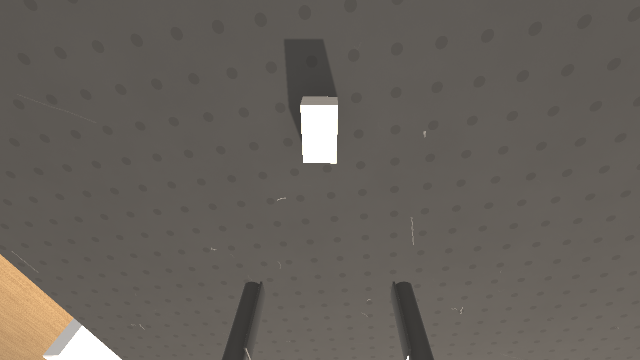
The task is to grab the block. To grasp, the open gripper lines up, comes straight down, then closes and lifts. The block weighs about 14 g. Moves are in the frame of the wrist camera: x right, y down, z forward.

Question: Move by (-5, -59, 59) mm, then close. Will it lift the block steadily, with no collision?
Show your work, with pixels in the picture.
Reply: Open fingertips: (274, 175) and (362, 173)
Their height above the table: 9 mm
Way in: clear.
Between the pads: nothing. They close 8 mm to the side of it.
Answer: No.

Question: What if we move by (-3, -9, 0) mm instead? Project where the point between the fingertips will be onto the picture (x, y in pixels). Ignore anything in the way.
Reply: (320, 271)

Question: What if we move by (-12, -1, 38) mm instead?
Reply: (306, 261)

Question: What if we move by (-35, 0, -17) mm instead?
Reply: (247, 304)

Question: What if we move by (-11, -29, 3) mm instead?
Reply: (305, 230)
